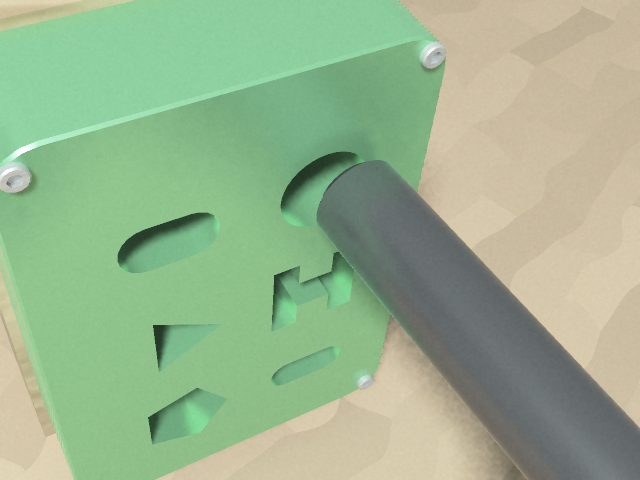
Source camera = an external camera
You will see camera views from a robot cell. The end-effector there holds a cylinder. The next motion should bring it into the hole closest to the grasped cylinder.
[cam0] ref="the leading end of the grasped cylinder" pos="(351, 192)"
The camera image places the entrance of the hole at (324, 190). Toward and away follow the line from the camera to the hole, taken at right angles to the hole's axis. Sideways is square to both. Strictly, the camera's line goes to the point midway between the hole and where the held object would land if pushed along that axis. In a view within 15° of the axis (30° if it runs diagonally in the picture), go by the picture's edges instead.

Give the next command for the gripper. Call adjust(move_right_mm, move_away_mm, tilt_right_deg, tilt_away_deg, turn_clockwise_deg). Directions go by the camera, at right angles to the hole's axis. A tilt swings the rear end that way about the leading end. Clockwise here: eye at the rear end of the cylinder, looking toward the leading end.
adjust(-4.8, -2.5, -3, -2, 0)
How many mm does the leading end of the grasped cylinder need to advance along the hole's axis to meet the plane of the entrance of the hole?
3.5 mm
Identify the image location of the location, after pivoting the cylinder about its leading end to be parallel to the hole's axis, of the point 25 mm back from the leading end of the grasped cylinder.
(408, 267)
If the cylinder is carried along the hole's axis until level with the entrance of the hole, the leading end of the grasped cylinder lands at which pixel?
(344, 183)
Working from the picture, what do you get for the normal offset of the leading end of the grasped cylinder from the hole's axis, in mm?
5.4
